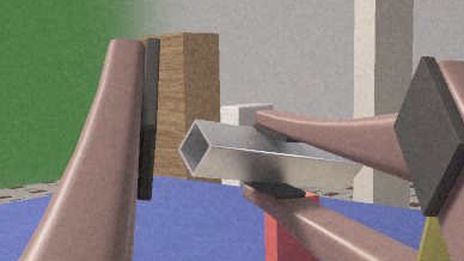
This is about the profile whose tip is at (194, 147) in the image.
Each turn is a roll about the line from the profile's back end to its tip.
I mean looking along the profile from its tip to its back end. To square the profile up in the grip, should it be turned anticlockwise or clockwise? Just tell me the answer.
Anticlockwise
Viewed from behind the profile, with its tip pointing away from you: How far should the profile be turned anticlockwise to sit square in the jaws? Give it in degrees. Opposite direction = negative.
-26
